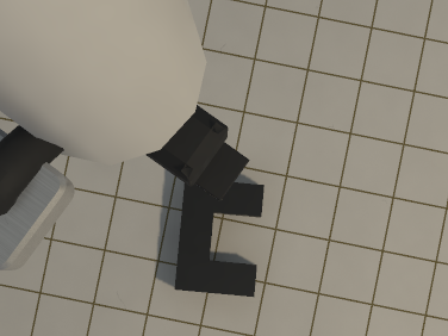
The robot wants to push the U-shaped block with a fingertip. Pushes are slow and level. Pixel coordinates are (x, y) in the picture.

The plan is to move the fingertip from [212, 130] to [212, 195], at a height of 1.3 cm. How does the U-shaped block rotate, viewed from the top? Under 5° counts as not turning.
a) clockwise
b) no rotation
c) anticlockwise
b
